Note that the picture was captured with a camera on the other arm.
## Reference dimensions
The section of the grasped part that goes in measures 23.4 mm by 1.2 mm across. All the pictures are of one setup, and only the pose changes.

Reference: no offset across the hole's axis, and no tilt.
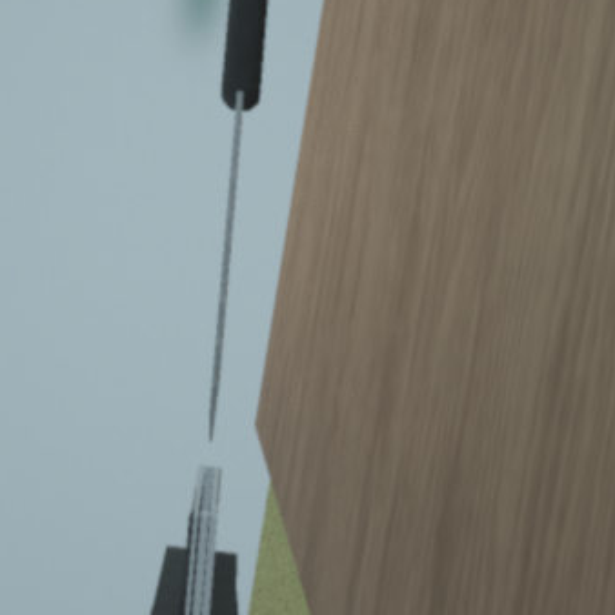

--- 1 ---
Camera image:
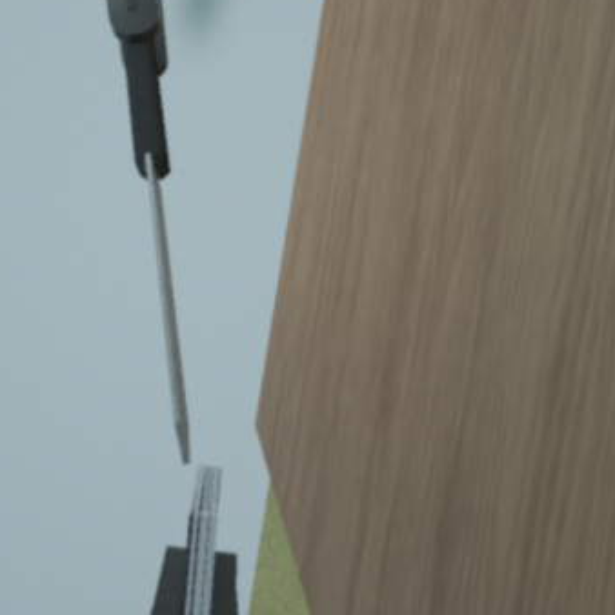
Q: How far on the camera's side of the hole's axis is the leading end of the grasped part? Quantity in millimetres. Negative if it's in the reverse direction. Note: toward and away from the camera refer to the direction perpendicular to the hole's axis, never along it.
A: -6.5
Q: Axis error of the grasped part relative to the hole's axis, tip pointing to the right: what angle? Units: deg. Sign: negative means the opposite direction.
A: 13
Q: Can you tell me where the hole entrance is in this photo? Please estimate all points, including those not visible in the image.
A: (207, 487)

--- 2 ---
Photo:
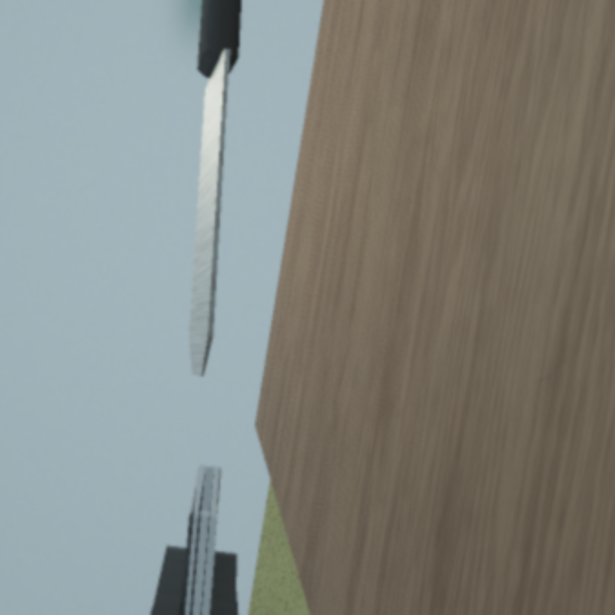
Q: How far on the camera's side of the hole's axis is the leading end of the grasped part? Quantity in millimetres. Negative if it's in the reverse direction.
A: -0.2
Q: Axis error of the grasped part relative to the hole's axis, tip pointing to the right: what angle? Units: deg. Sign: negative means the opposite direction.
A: 2
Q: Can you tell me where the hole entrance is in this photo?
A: (207, 487)

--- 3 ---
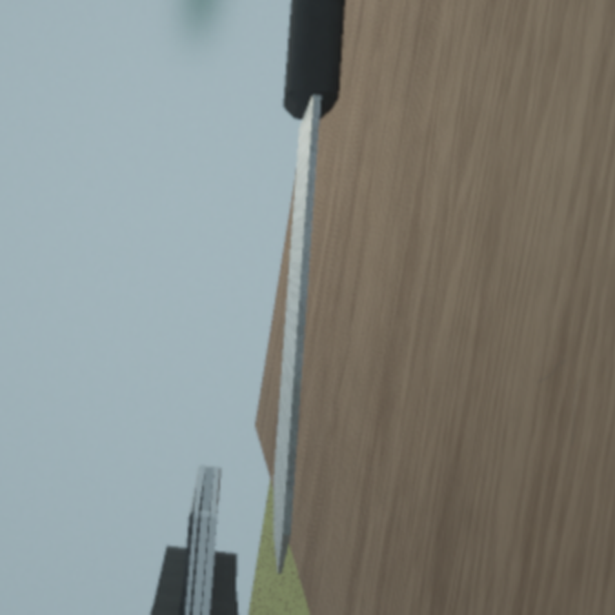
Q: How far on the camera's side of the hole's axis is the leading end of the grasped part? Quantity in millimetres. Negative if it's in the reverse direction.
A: 31.2
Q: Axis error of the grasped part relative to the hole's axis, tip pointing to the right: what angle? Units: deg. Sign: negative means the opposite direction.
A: 0
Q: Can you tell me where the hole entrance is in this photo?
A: (207, 487)

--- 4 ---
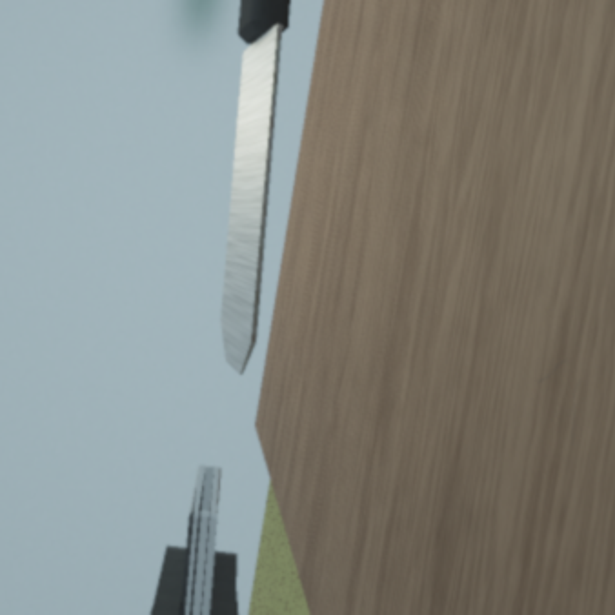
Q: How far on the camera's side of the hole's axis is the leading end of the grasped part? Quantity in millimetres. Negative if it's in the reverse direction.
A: 0.3
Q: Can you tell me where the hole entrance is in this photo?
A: (207, 487)

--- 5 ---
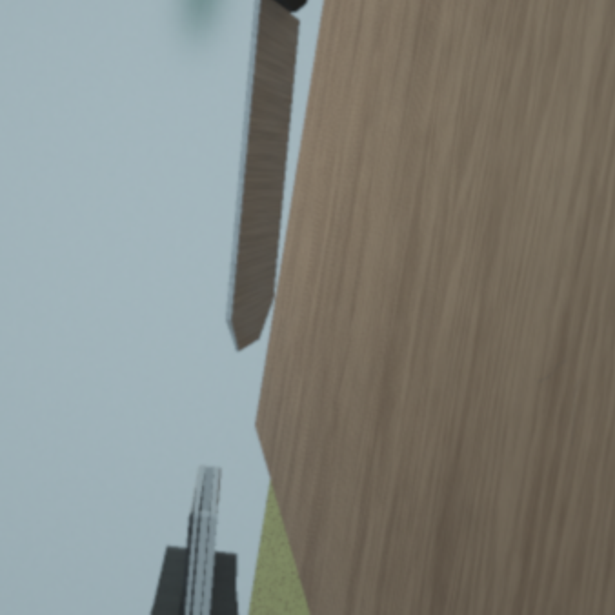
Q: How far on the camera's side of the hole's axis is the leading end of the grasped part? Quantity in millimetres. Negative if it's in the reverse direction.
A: 1.5
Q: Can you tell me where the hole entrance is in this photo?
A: (207, 487)
